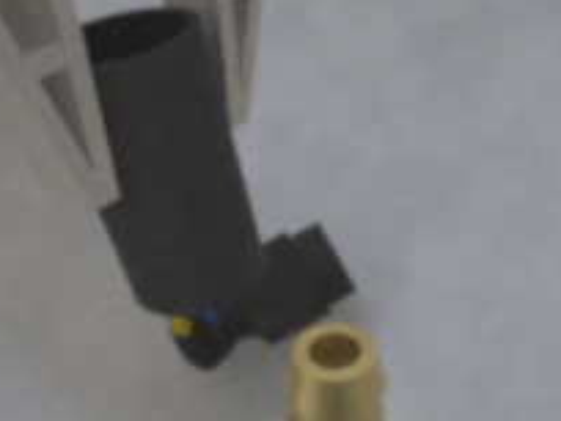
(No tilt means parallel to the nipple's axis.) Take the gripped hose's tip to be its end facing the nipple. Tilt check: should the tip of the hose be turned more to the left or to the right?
left
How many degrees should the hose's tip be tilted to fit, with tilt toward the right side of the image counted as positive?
-8°
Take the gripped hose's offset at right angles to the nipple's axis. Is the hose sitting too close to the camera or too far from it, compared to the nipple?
Too far
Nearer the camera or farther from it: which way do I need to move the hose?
Nearer the camera.
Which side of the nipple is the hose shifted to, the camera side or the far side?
The far side, 7.2 mm.
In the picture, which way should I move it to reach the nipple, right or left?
right
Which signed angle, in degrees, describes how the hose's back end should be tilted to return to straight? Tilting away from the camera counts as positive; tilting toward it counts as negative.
-2°
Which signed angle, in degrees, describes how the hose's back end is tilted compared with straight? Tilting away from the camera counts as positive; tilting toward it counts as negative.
+2°
